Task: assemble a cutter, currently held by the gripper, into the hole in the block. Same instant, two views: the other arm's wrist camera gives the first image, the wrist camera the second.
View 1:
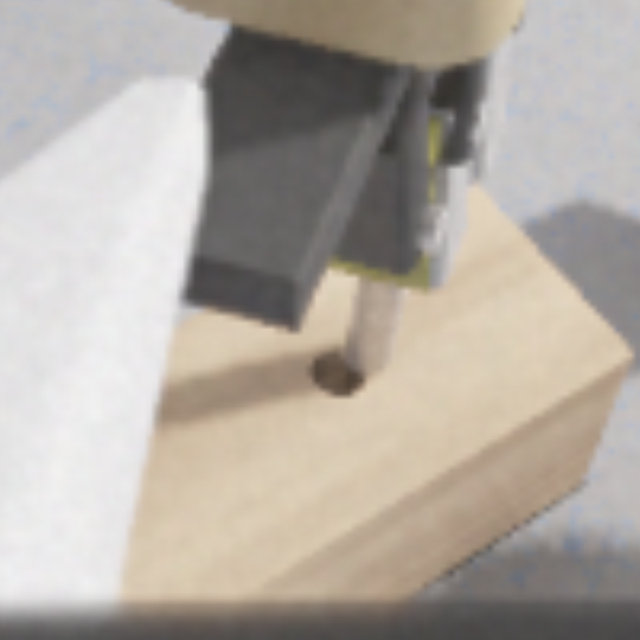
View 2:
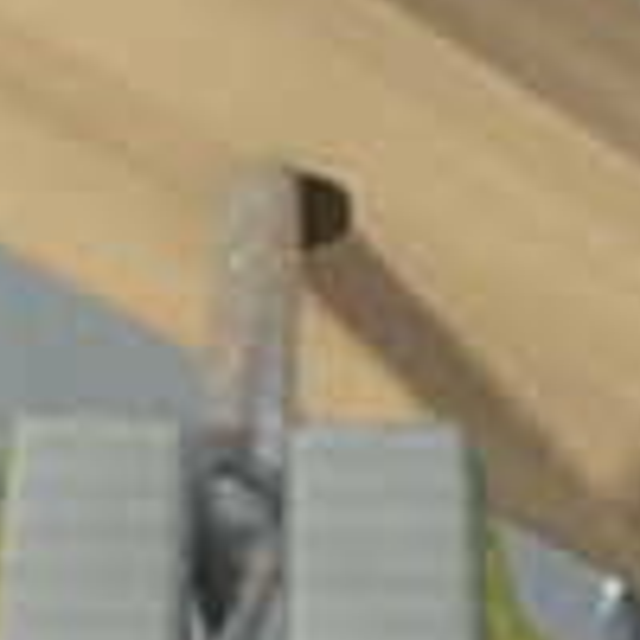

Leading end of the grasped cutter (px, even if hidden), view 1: [366, 356]
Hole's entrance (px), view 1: [339, 373]
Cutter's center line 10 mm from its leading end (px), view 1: [378, 303]
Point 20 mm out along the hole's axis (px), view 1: [366, 268]
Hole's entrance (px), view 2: [306, 212]
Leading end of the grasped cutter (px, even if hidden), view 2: [258, 186]
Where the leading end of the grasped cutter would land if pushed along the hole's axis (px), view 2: [258, 184]
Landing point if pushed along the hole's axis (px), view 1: [366, 357]

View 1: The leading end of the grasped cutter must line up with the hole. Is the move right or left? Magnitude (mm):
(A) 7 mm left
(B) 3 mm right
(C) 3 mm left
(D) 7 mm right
C

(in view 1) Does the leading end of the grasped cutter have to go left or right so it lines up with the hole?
Left

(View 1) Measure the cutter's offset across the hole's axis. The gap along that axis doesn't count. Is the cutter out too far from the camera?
Yes

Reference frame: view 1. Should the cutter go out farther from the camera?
No

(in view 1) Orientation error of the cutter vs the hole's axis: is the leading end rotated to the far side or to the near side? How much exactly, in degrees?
1.3 deg to the near side

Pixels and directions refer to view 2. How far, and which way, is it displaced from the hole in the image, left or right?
3 mm left

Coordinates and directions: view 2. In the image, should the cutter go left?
No

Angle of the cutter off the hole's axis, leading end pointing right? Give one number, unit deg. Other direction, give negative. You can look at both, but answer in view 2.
1.1
